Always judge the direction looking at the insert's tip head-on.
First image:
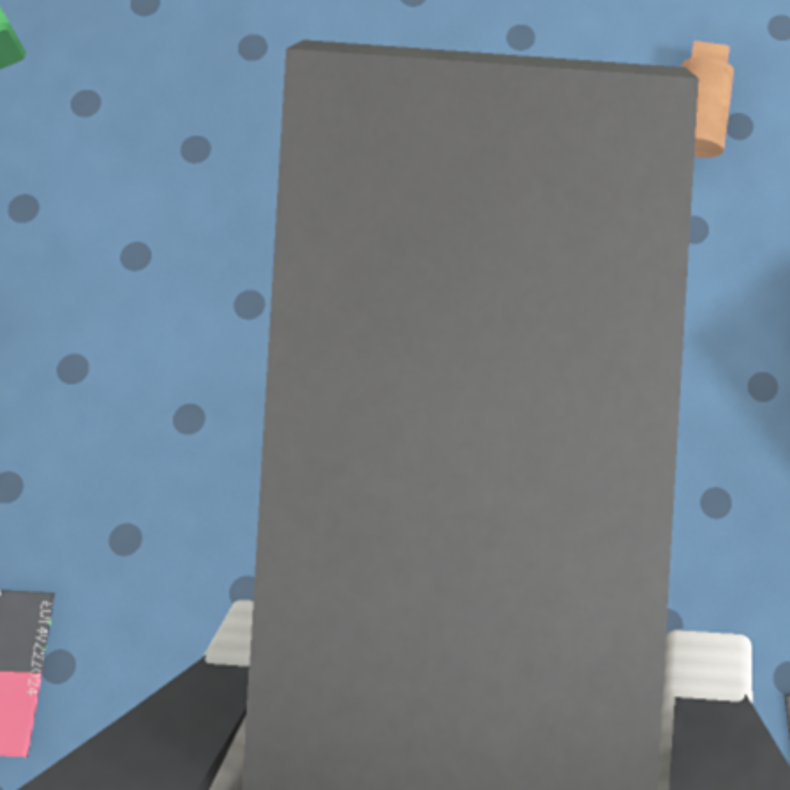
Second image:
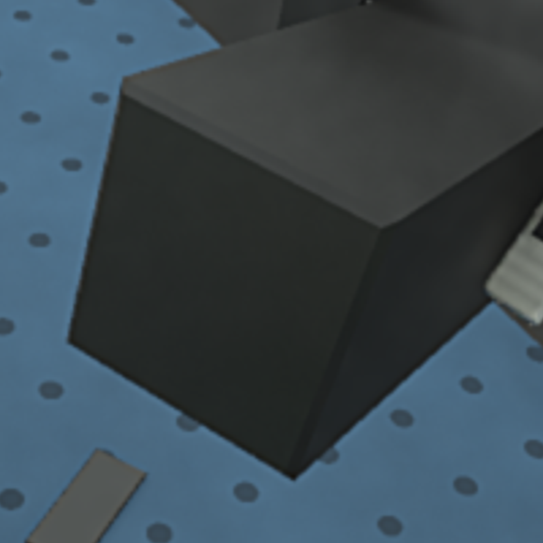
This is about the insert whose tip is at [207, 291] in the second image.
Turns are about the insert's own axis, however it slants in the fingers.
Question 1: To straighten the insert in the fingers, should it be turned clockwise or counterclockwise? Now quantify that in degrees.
clockwise, 6°
